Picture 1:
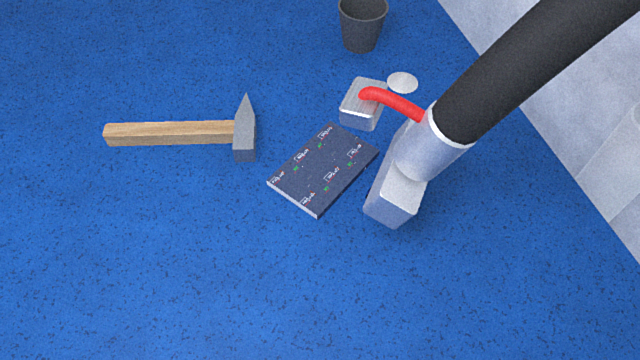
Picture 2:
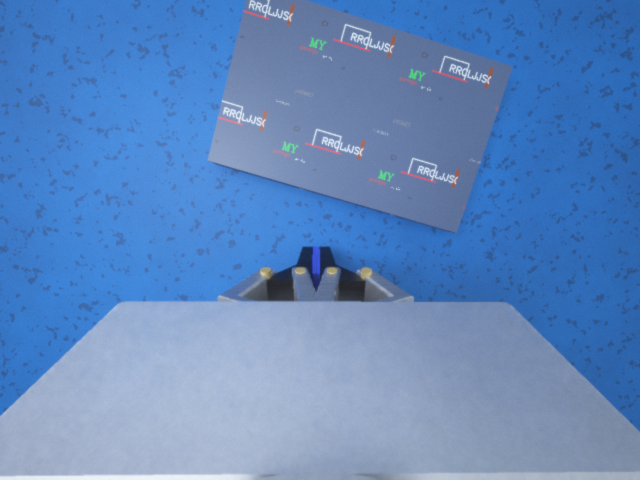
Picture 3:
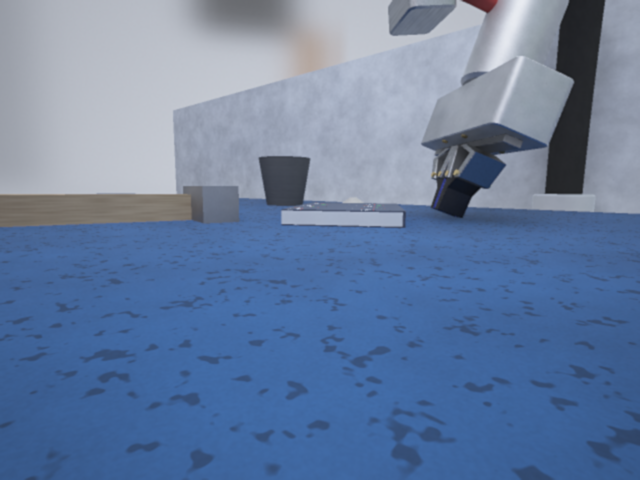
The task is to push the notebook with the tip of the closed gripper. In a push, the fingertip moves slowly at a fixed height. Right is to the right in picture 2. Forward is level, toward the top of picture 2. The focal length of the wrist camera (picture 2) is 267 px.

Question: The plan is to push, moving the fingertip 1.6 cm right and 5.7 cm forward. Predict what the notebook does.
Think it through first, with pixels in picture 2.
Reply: The push goes from [316, 265] to [345, 161].
In picture 2, it goes mostly up.
The center of mass is at [356, 117].
The push's line passes through the center of mass.
Pushing up, through the center of mass, slides it with almost no turn.
Answer: It slides along with almost no turn.

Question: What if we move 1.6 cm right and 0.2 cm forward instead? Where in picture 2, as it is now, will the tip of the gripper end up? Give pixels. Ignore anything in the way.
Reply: [345, 261]

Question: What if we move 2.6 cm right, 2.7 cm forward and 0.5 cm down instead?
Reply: [362, 217]
